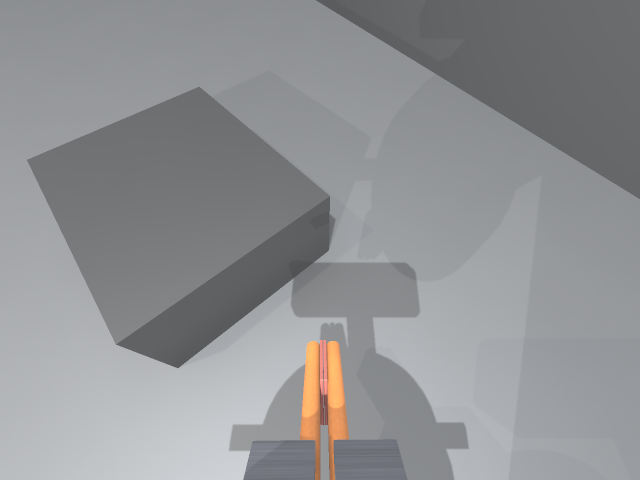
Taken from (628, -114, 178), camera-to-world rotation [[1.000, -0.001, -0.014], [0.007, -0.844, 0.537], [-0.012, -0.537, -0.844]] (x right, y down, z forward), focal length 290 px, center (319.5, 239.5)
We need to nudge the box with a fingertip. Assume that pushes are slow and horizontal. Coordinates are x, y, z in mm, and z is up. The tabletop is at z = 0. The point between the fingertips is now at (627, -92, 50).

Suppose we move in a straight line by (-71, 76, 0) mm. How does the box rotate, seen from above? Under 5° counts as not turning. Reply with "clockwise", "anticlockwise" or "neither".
neither

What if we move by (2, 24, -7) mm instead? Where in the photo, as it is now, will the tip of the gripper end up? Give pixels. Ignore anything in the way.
(328, 307)

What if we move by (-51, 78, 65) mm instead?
(186, 101)

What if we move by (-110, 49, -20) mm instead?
(129, 274)
